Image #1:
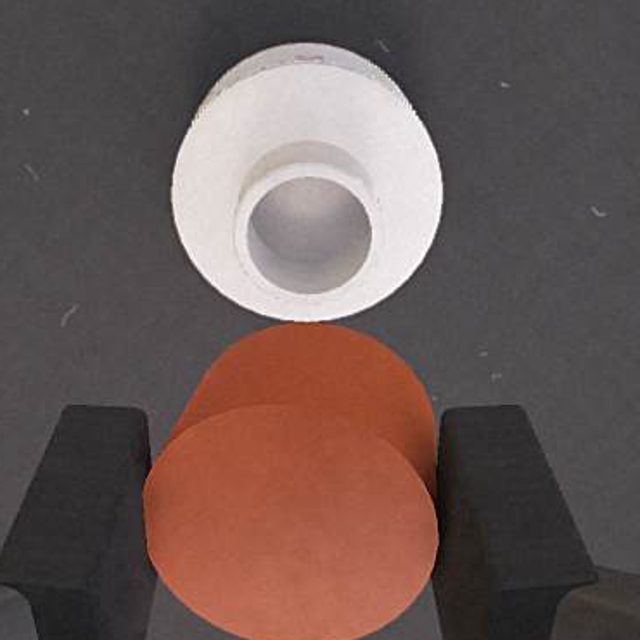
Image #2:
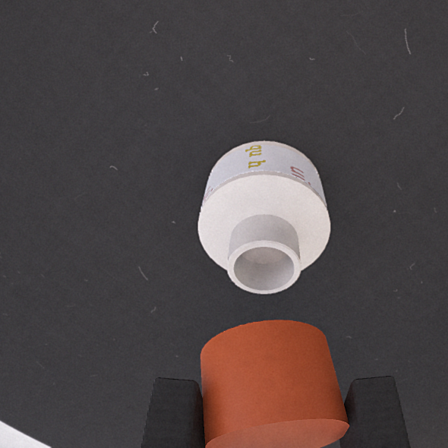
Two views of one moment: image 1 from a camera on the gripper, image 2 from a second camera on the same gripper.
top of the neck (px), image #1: (309, 237)
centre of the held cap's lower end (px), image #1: (312, 434)
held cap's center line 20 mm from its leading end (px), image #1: (290, 518)
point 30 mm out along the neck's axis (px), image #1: (312, 313)
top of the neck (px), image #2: (264, 269)
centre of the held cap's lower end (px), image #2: (264, 353)
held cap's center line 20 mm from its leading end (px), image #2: (276, 428)
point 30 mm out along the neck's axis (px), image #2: (263, 339)
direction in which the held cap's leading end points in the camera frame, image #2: [-0.13, -0.57, 0.81]
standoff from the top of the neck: 42.6 mm
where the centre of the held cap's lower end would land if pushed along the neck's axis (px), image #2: (264, 244)
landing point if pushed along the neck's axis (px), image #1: (307, 299)

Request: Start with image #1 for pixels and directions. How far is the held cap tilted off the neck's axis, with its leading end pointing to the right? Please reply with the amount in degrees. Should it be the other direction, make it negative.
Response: 7

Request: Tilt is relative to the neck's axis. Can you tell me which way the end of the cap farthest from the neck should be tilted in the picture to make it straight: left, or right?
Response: Right

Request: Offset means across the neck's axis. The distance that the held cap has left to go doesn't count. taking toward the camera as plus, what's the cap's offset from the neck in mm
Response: -11.4 mm

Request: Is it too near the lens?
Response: No

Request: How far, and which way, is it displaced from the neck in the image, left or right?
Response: 0.6 mm left

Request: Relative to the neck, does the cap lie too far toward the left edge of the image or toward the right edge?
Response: It lies too far toward the left edge.

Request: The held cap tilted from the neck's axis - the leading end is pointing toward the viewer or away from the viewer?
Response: away

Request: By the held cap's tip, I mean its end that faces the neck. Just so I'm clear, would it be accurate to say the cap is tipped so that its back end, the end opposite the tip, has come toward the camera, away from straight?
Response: Yes
